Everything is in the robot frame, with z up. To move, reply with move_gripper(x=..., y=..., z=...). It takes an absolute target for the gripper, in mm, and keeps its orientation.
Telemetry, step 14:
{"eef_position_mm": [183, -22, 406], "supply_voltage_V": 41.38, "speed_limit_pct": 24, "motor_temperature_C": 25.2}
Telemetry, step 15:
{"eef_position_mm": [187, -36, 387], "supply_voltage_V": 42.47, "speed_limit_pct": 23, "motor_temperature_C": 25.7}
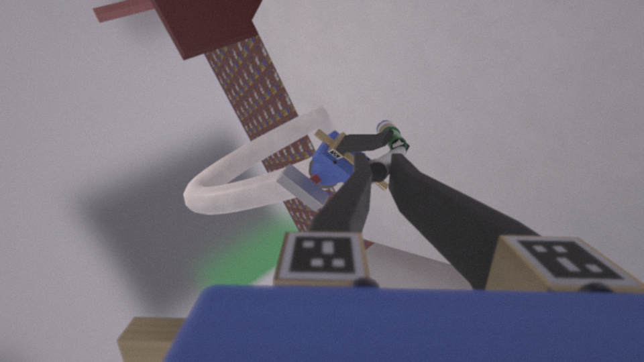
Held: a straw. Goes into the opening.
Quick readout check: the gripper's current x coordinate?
187

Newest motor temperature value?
25.7 C

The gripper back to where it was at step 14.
move_gripper(x=183, y=-22, z=406)

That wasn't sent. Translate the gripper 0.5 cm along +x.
move_gripper(x=192, y=-36, z=387)
